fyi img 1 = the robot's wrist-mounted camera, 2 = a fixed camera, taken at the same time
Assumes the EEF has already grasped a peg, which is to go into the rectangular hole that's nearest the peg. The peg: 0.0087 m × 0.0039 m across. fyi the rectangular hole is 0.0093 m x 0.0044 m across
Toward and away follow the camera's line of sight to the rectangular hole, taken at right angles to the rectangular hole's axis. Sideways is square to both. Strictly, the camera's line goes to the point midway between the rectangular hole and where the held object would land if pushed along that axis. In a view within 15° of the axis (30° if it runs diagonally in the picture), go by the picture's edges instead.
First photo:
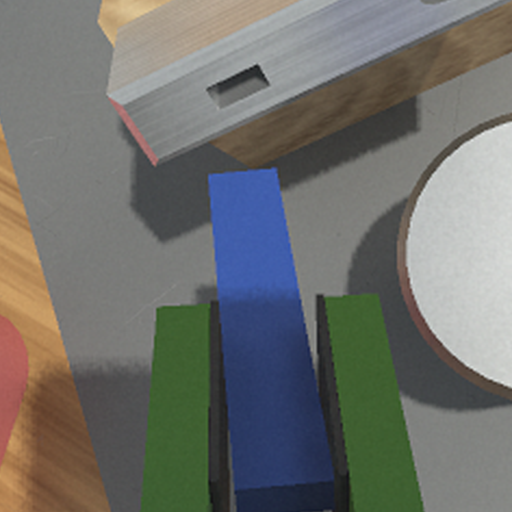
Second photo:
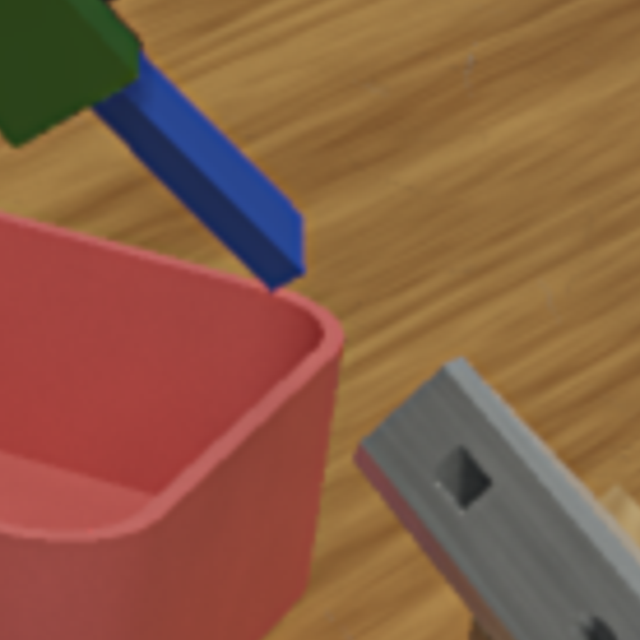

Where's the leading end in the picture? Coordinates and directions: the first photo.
[243, 184]

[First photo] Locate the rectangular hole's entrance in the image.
[238, 87]

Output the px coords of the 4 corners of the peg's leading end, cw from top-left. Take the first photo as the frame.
[208, 174], [276, 168], [277, 193], [210, 199]

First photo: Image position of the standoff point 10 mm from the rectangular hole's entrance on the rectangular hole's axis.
[239, 118]

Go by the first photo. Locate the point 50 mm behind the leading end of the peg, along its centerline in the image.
[284, 494]

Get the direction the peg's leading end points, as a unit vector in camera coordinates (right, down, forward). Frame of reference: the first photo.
[-0.05, -0.54, 0.84]

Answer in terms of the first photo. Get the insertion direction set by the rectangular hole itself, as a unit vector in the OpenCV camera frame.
[-0.01, -0.55, 0.84]

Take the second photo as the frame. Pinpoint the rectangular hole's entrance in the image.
[461, 478]

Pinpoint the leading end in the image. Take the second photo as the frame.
[287, 254]

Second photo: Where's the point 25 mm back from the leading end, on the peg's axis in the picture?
[127, 92]

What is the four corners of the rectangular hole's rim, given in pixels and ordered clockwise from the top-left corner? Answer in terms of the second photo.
[428, 473], [461, 443], [494, 483], [460, 514]

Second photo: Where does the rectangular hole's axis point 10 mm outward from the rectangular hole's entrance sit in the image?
[400, 415]

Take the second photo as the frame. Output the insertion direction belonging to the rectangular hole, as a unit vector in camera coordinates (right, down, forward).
[0.63, 0.67, 0.39]

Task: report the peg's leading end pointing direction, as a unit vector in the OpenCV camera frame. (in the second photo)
[0.63, 0.65, 0.42]

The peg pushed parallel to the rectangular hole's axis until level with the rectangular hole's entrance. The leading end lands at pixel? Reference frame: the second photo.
[487, 463]

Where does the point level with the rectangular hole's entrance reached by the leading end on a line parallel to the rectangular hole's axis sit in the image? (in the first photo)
[236, 69]

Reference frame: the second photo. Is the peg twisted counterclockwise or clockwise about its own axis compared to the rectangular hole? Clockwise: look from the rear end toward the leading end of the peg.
Clockwise

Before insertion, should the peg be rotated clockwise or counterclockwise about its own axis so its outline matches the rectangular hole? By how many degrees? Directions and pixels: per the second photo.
Counterclockwise, 24 deg

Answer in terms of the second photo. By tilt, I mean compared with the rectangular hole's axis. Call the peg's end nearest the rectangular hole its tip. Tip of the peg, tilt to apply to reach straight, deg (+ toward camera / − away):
2°

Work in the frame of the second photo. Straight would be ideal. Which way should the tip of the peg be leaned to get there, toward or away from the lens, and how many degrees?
Toward the lens, 2°

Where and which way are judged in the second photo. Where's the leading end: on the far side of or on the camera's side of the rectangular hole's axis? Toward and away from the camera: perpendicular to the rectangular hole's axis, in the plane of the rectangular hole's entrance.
Camera's side

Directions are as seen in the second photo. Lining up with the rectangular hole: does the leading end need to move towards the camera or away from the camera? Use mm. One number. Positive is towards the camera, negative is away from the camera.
-1.4
